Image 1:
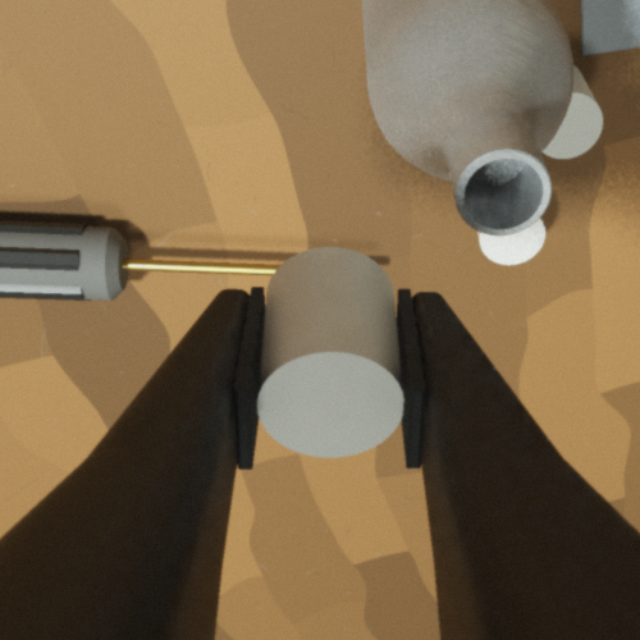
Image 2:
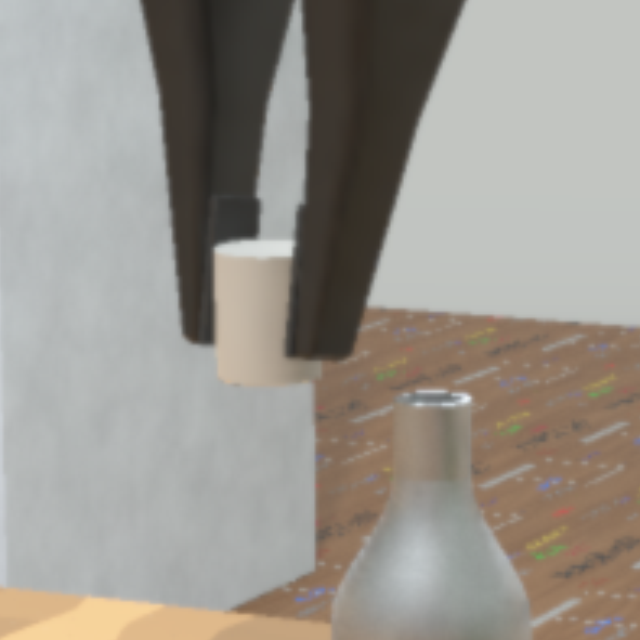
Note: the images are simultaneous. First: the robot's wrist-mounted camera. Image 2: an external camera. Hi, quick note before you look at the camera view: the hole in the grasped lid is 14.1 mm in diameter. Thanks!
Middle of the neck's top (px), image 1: (503, 195)
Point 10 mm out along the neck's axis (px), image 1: (514, 232)
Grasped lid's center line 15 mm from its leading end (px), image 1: (331, 367)
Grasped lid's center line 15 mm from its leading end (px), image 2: (267, 291)
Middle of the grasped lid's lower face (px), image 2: (270, 376)
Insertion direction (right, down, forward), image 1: [-0.07, -0.62, 0.78]
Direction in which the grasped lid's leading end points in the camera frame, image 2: [0.00, 0.96, 0.28]
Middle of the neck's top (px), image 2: (432, 398)
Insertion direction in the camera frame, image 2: [-0.01, 0.97, 0.24]
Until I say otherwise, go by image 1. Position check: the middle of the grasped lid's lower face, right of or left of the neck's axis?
Left
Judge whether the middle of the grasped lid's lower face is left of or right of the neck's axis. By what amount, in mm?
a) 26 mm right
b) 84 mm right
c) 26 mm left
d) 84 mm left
c
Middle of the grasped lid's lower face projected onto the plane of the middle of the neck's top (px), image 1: (330, 286)
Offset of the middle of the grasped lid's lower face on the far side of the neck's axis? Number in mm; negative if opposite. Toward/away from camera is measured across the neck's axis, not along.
12
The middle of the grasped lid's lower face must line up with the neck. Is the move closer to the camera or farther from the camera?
Closer
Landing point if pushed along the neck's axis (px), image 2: (270, 394)
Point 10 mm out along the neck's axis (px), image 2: (432, 341)
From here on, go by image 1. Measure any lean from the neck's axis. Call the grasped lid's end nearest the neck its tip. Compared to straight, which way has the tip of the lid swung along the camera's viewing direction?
Toward the camera
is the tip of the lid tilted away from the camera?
no
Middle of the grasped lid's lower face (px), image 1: (330, 298)
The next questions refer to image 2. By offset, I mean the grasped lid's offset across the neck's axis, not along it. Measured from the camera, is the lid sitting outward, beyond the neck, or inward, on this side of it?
Outward
